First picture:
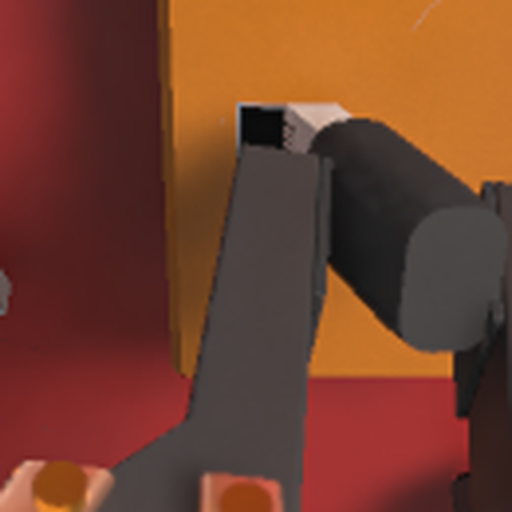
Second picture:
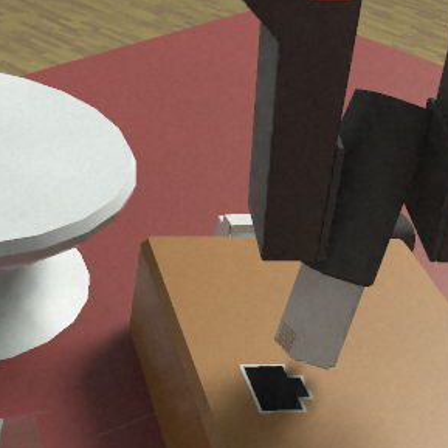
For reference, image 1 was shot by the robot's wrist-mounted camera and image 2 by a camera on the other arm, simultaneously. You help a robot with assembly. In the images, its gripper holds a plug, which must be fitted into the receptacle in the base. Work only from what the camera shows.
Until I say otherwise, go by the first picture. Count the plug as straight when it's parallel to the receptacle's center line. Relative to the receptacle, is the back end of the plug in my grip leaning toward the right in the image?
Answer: Yes

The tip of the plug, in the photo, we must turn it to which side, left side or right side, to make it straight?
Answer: right

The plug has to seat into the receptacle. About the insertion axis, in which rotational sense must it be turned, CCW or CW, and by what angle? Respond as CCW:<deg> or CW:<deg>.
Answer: CCW:6.4

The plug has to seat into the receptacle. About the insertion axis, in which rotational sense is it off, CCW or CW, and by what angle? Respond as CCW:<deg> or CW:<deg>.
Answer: CW:6.4

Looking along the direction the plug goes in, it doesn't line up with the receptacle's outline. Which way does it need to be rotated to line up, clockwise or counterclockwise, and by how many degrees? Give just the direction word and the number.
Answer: counterclockwise 6.4

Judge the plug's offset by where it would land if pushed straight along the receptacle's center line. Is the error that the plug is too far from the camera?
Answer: No

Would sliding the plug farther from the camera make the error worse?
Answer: No

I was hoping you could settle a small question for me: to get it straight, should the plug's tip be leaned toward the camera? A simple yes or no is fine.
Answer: Yes

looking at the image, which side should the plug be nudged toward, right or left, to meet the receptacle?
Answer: left

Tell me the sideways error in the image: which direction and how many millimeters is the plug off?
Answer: Right, 5.1 mm
